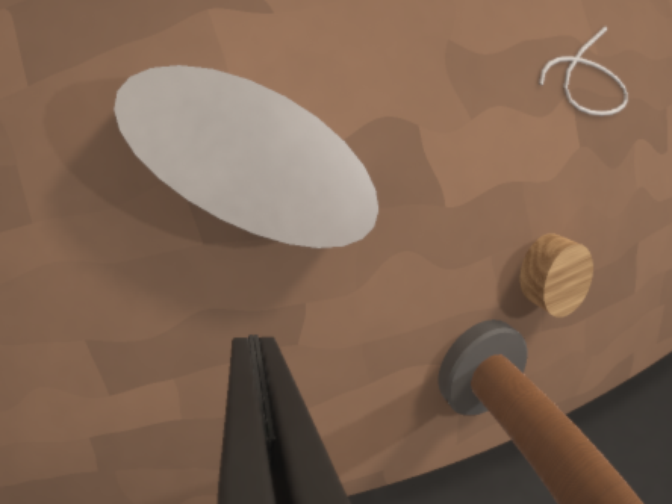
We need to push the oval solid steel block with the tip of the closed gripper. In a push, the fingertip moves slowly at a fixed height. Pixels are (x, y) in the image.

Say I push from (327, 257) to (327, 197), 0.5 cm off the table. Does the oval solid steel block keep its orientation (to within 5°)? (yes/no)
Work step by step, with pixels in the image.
In the image, it goes mostly up.
The center of mass is at (249, 155).
The push's line passes right of the center of mass.
Pushing up, right of the center of mass, turns it counterclockwise.
Answer: no
